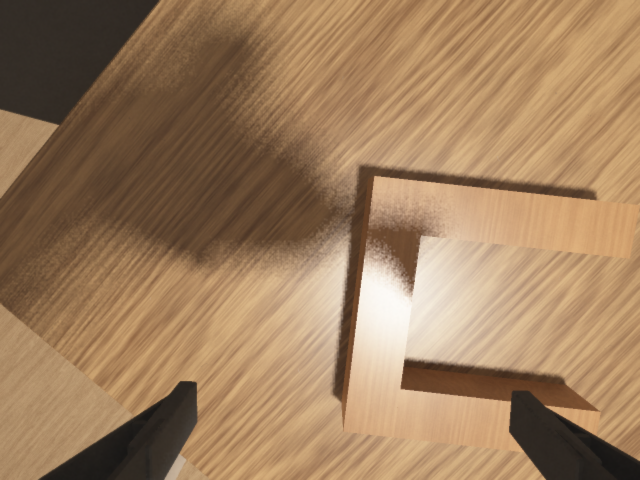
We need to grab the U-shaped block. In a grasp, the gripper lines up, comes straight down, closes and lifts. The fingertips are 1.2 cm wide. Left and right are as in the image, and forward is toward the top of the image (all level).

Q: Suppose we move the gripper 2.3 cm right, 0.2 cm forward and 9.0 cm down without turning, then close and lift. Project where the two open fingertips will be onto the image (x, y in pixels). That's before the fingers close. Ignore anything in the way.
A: [290, 318] and [481, 323]

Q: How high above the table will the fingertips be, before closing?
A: 3.6 cm

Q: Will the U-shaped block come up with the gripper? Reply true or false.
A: false

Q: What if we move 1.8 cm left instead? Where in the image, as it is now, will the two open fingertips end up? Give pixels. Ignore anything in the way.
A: [145, 401] and [455, 410]

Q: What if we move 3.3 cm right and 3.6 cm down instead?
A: [301, 360] and [550, 367]
